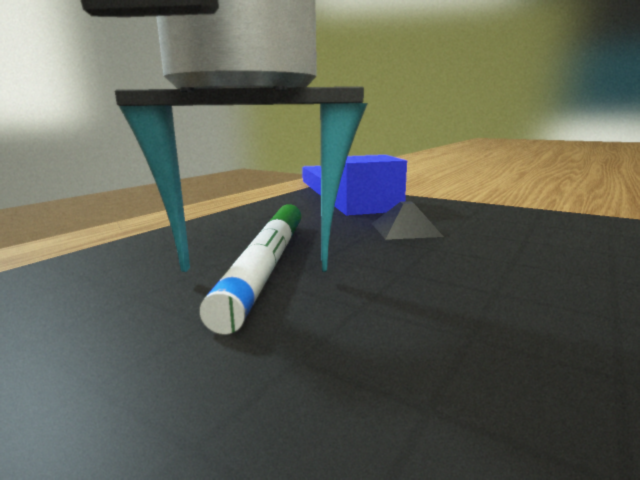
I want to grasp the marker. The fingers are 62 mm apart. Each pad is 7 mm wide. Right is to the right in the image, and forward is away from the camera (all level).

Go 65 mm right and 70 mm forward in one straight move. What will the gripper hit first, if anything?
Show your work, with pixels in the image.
Path of the gripper's tip: [254, 269] to [375, 226]
Height above the table: 6 mm to 6 mm
After 39 mm, a finger hits the marker at [252, 247].
Answer: The marker
